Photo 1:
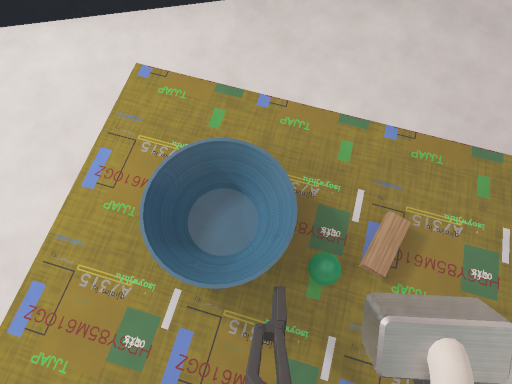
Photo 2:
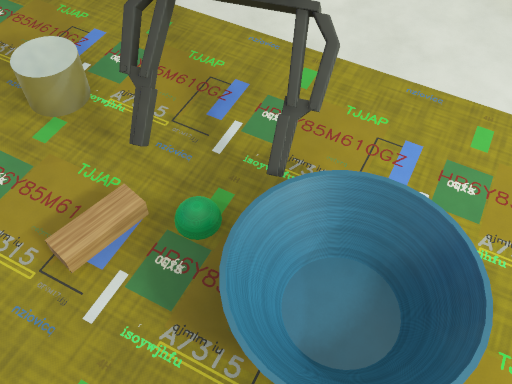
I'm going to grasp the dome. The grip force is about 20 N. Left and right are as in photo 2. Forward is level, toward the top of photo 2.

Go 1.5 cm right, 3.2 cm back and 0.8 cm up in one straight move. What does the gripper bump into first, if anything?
The bowl
